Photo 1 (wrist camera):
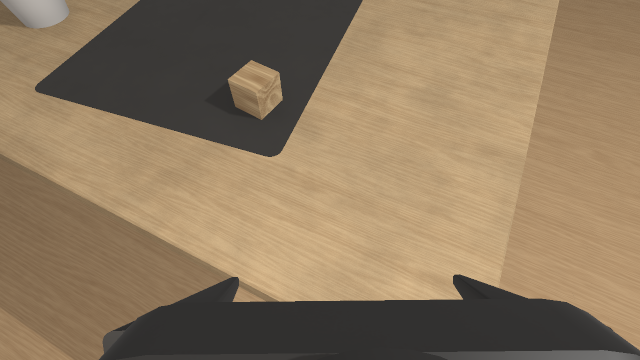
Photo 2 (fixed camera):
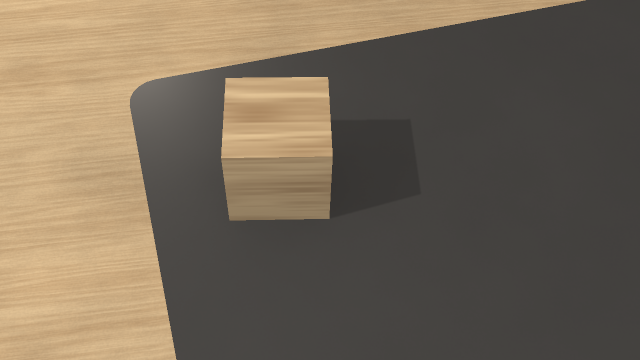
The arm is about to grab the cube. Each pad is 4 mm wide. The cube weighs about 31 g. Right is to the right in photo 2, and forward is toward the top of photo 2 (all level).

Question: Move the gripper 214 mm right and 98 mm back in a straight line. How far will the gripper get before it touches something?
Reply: All the way
